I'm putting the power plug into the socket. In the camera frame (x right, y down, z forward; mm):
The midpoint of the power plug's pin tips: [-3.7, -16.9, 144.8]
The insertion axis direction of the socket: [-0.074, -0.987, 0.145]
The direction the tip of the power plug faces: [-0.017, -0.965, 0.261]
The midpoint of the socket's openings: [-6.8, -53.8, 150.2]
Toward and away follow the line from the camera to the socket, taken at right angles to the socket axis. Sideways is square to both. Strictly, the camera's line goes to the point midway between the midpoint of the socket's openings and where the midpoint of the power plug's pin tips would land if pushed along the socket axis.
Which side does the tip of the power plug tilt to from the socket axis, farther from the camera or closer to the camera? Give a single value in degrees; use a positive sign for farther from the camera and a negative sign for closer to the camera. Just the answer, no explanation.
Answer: 7
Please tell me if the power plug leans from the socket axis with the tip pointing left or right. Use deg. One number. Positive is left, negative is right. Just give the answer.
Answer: -3
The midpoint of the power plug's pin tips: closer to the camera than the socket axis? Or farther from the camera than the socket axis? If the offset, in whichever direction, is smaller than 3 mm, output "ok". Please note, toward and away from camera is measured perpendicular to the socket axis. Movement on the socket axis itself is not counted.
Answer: ok
